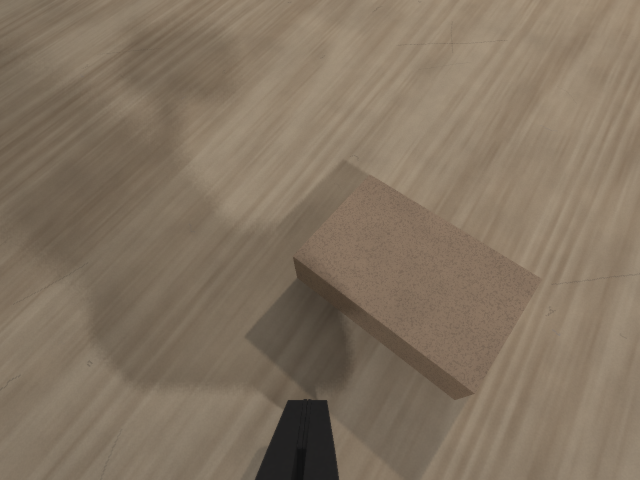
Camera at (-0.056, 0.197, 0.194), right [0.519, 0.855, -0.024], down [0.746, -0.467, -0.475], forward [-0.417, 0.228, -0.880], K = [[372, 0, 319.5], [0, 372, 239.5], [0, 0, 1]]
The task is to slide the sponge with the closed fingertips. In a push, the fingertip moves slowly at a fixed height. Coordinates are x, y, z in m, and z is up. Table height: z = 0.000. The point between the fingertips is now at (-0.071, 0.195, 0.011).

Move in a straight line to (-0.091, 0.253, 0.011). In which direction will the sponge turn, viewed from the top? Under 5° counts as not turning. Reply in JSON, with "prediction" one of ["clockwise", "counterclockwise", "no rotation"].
{"prediction": "no rotation"}
